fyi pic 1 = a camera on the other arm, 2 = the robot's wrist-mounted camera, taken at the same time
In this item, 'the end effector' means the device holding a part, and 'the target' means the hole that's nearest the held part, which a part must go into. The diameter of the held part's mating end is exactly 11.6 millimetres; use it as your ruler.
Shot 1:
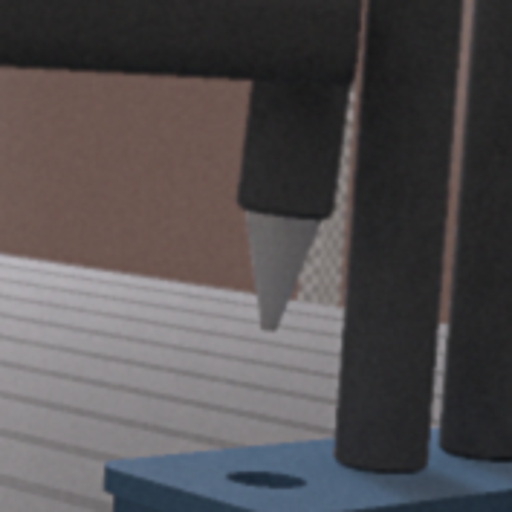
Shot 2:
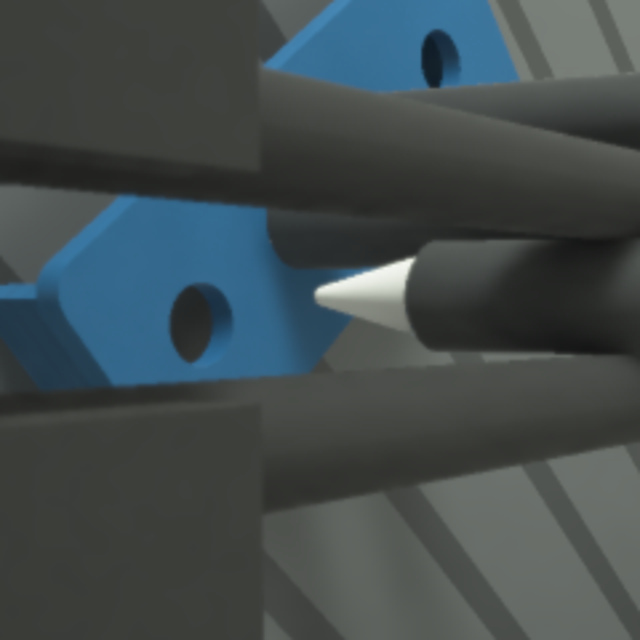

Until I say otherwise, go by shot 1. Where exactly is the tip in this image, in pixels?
(268, 330)

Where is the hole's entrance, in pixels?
(266, 479)

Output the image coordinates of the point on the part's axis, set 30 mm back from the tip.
(294, 132)

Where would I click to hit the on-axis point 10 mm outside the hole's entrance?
(271, 413)

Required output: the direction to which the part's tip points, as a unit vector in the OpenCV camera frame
[-0.11, 0.99, 0.12]

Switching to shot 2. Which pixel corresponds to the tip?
(320, 296)

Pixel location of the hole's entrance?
(202, 324)

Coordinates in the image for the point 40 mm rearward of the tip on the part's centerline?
(582, 296)

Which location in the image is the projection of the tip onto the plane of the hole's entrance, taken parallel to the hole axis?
(197, 297)

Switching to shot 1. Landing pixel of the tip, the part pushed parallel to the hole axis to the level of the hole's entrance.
(258, 474)

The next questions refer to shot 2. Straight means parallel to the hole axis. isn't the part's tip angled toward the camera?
yes

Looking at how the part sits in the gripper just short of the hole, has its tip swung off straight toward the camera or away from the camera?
Its tip has swung 3° toward the camera.

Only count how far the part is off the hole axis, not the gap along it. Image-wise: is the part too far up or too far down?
Too far up

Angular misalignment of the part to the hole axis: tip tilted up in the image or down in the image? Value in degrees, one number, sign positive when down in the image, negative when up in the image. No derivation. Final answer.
-1

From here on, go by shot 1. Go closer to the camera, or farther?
Closer.
